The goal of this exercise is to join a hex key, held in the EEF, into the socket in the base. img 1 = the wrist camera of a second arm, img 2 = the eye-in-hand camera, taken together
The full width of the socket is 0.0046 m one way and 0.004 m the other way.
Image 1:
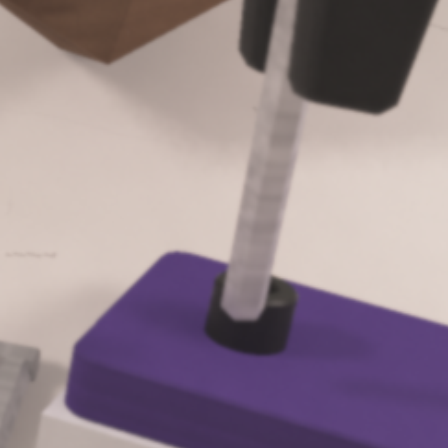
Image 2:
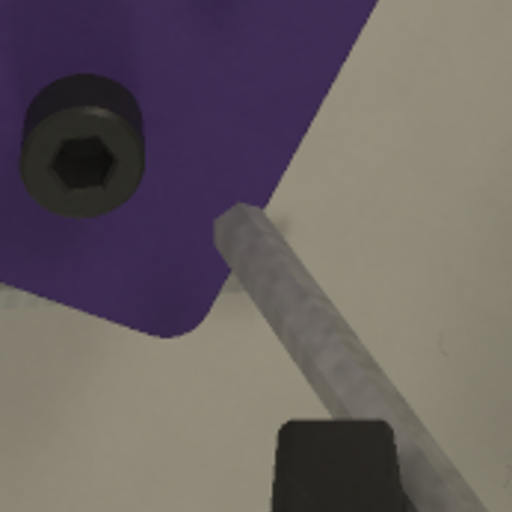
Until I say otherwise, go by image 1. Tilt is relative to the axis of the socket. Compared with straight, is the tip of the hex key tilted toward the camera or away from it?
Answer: The tip is tilted 20° away from the camera.
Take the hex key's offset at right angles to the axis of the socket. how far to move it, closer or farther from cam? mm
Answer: farther, 12.0 mm
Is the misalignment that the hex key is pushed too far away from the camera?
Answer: No
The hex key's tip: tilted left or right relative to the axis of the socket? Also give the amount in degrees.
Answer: Right, 1°
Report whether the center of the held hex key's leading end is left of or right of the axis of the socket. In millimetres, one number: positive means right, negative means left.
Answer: -1.0
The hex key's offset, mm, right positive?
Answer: -1.0 mm
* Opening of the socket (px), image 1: [257, 284]
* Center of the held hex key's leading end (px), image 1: [242, 308]
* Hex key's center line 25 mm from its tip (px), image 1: [286, 93]
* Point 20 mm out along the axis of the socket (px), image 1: [299, 102]
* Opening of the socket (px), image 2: [82, 165]
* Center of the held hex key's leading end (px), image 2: [236, 224]
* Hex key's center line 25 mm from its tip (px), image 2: [402, 456]
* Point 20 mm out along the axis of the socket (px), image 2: [79, 322]
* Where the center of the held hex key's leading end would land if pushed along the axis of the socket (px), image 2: [234, 212]
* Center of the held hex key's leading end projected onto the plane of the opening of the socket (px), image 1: [238, 324]
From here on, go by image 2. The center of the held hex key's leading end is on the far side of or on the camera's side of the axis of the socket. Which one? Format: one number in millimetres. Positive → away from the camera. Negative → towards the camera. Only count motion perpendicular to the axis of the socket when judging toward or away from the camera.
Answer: 5.2
